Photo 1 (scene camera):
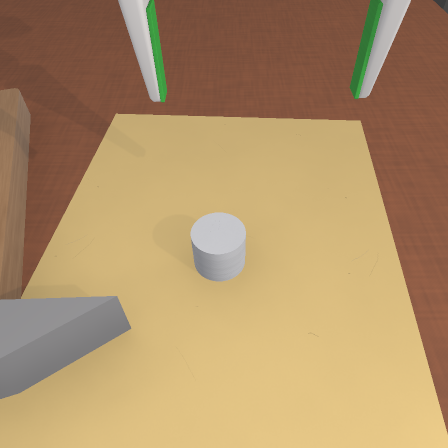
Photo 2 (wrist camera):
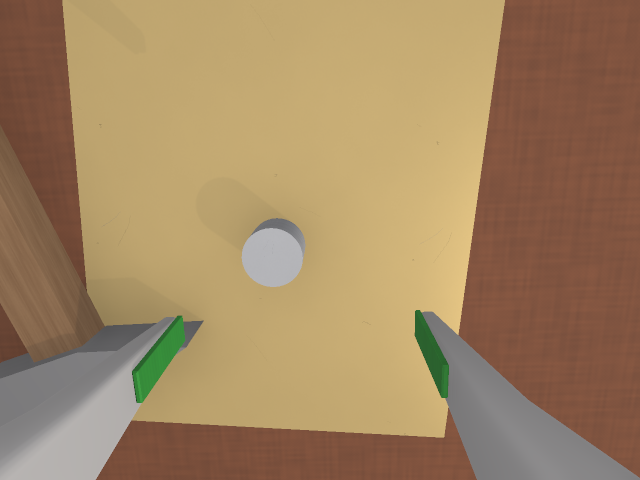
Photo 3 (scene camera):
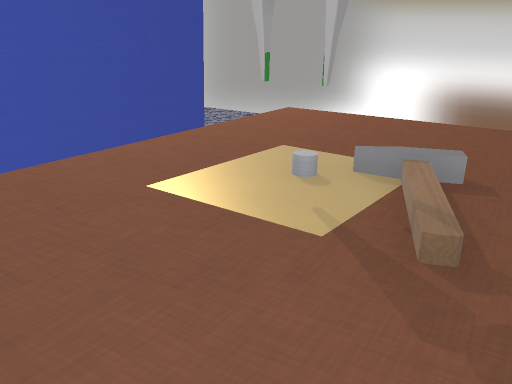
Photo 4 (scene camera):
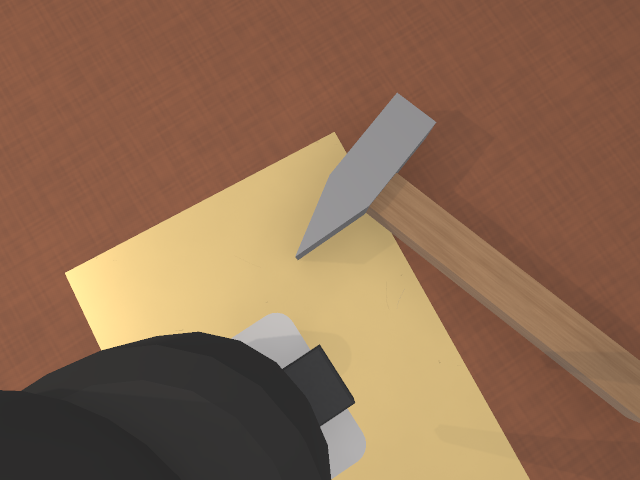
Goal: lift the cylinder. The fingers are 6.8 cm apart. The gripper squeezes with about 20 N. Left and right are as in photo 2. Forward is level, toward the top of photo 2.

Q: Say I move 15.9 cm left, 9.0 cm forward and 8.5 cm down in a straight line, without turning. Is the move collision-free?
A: No
